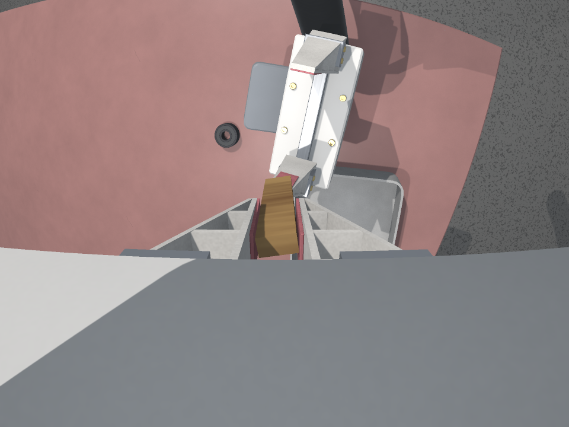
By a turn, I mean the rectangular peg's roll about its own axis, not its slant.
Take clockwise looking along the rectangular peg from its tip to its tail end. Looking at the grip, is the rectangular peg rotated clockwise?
Yes
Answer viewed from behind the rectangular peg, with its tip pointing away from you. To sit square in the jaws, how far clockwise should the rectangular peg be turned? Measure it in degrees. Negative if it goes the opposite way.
8
